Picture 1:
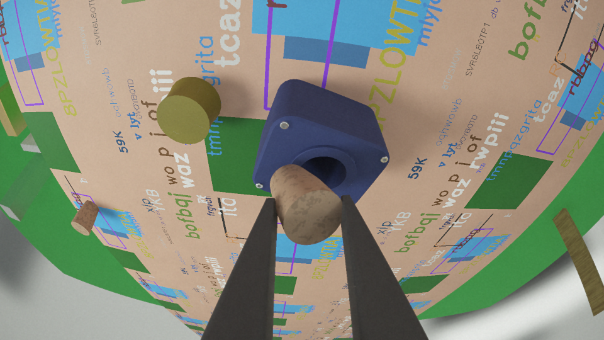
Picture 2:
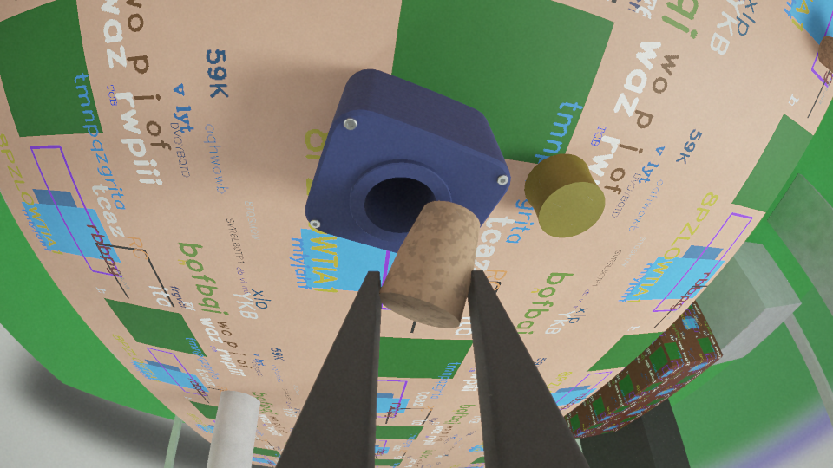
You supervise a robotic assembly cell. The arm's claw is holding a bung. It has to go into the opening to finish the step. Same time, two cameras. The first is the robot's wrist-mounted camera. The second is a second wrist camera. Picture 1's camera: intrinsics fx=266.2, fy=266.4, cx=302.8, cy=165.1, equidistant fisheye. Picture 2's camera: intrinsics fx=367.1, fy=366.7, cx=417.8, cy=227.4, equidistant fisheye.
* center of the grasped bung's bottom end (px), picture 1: [289, 182]
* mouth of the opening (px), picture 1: [322, 174]
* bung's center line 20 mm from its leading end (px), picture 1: [302, 202]
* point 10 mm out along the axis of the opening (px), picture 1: [323, 188]
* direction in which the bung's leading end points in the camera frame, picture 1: [-0.34, -0.37, 0.86]
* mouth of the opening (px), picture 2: [400, 206]
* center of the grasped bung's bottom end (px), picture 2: [451, 219]
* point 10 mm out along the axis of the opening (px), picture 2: [400, 226]
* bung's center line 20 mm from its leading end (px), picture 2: [432, 270]
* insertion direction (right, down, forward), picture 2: [-0.04, -0.68, 0.73]
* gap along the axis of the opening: 0.63 cm
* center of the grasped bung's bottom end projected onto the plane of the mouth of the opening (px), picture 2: [449, 207]
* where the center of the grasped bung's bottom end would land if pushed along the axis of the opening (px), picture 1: [290, 174]
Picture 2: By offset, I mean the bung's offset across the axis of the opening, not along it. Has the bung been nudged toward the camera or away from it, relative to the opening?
Away from it
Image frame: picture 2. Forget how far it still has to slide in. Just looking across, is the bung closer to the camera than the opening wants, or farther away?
farther away
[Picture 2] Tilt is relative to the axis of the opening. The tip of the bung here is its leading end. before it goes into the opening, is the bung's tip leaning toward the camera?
yes
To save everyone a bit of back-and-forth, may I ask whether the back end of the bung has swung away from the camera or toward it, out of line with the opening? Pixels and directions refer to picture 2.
Away
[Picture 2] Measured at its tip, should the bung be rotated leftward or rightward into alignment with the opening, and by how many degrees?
Leftward, 23°
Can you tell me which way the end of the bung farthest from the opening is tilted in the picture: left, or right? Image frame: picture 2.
Left
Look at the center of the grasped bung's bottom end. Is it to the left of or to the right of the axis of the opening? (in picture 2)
right
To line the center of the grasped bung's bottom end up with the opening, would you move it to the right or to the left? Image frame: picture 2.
left
